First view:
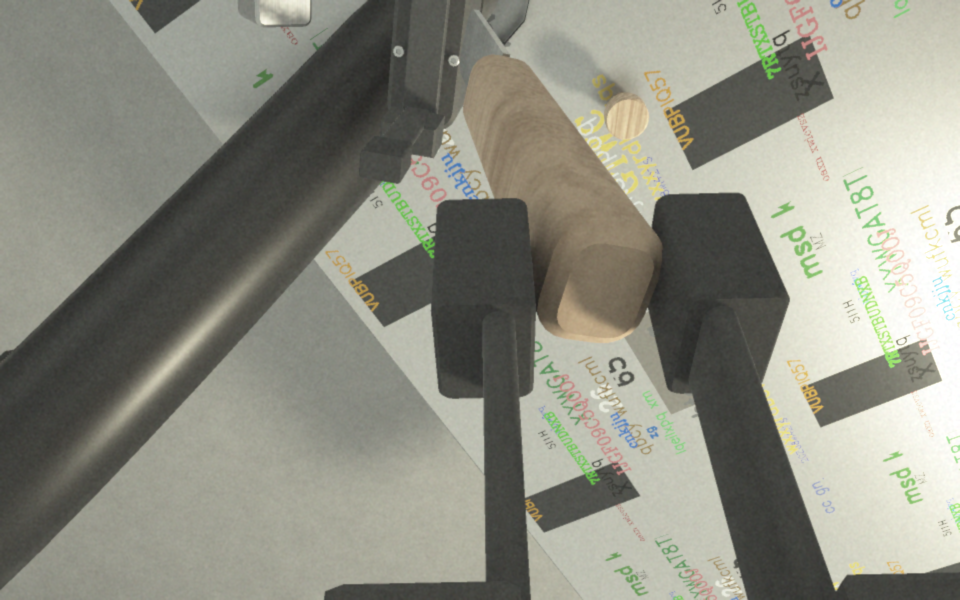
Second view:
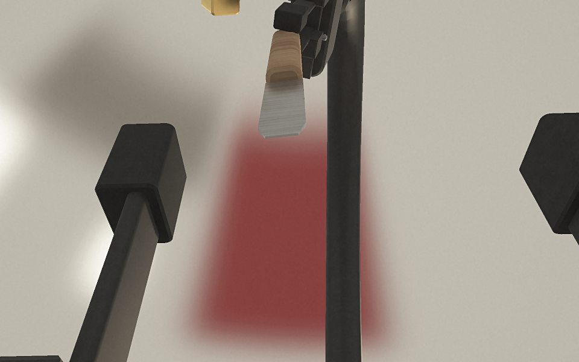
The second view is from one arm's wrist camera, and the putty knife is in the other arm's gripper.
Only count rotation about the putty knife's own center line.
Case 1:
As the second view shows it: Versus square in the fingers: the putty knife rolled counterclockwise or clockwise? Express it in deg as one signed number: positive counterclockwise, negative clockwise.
+14.9
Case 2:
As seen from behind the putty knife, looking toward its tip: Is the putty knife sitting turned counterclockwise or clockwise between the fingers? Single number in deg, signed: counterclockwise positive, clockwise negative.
-14.9
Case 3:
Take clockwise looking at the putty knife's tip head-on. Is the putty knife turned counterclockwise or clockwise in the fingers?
Counterclockwise
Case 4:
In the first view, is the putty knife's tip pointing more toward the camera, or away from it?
Away
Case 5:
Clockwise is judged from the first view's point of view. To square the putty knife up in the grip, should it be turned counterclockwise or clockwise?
Counterclockwise
